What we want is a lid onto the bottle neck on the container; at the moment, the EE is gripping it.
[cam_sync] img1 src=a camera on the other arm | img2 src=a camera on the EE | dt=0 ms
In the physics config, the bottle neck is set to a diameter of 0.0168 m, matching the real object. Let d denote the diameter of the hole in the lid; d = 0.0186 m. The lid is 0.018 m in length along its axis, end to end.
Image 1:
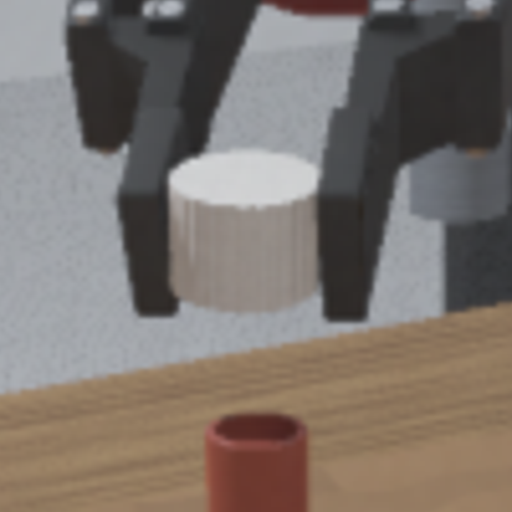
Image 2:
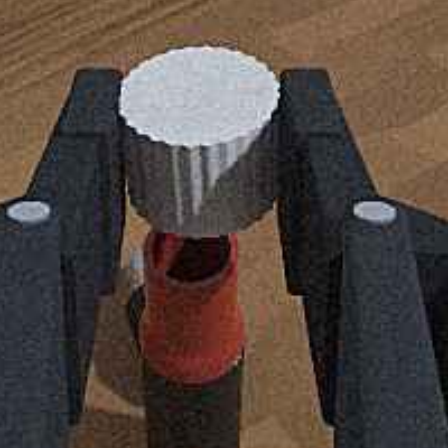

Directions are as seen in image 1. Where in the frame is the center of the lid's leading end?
(244, 282)
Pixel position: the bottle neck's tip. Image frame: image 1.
(256, 428)
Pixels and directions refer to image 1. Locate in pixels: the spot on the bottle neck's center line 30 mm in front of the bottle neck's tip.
(253, 248)
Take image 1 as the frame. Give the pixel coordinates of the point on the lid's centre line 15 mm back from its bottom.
(245, 194)
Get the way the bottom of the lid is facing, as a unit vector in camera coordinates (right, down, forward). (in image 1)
[0.03, 0.87, 0.49]
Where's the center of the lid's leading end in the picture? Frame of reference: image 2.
(204, 184)
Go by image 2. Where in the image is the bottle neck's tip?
(191, 248)
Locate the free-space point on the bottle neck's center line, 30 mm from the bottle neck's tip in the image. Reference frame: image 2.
(189, 130)
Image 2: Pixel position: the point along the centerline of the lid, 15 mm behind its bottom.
(199, 108)
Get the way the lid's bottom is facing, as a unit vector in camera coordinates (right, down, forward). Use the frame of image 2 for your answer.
[0.05, 0.79, 0.60]
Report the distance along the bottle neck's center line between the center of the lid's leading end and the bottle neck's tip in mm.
23.0 mm
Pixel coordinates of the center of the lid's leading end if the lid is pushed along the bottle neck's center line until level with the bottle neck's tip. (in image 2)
(204, 271)
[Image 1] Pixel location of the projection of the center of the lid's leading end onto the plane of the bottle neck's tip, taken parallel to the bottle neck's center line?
(247, 417)
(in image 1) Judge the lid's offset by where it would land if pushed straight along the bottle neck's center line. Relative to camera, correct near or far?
Near
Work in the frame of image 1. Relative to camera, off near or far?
Far
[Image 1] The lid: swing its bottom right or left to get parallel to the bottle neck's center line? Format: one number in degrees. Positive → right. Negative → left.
2
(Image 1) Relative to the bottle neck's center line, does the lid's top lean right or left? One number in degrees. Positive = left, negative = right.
-2
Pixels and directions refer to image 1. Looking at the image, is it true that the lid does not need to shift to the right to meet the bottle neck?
No
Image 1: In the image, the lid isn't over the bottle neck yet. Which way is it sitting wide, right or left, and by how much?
Left, 1.4 mm
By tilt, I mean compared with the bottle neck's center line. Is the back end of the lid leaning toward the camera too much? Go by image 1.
Yes
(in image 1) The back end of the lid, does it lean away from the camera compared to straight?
No
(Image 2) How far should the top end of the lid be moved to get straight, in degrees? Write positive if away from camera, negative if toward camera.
-8°
